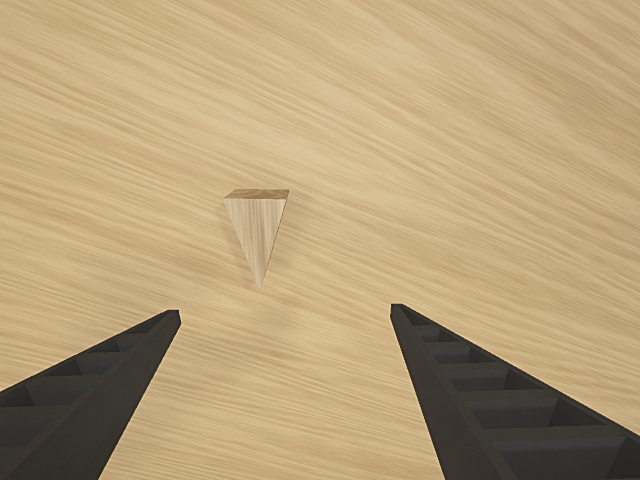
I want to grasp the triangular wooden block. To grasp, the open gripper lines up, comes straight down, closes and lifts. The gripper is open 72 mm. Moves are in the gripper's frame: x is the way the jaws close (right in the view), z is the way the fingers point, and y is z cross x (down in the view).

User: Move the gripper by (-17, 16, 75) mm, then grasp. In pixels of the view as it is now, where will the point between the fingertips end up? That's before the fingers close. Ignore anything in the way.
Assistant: (269, 264)

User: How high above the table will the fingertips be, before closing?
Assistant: 9 mm

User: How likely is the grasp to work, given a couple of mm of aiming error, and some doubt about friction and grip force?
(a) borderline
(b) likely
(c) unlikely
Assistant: b

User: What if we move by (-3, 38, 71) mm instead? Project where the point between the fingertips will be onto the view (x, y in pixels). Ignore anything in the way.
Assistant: (293, 297)

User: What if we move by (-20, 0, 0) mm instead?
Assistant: (228, 315)

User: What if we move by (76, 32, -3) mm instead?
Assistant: (492, 384)

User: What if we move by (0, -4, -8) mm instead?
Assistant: (283, 318)
